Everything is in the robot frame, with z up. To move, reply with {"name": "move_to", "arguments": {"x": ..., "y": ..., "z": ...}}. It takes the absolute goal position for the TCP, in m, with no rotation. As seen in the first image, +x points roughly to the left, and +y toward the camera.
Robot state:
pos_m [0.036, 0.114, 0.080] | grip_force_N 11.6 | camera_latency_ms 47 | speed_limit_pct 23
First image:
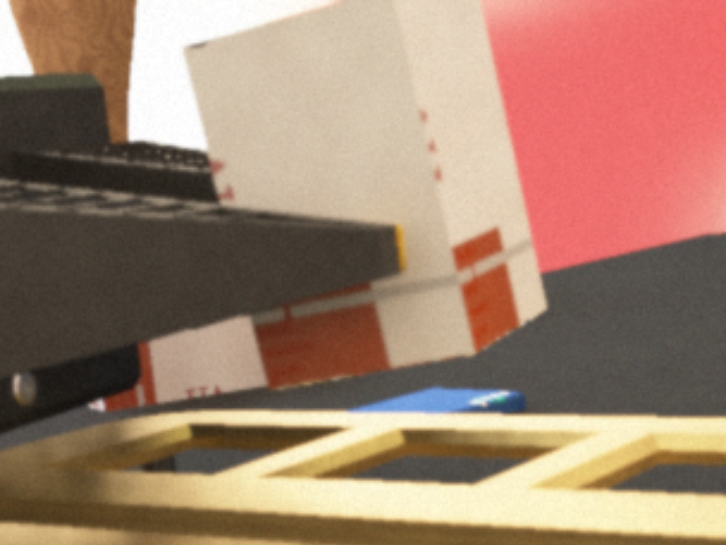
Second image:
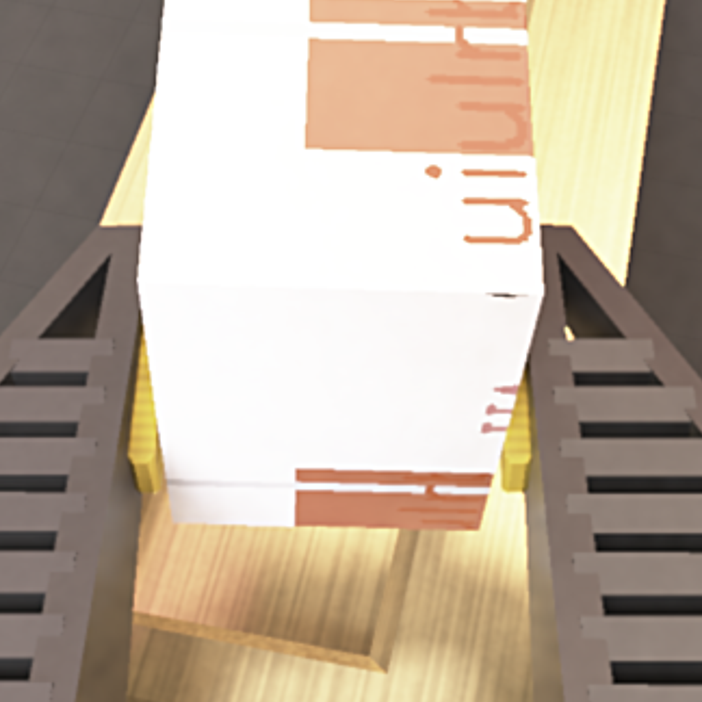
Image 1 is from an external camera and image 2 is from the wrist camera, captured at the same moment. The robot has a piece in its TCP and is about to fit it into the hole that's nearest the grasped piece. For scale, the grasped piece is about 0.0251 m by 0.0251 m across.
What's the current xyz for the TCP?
[0.036, 0.114, 0.080]
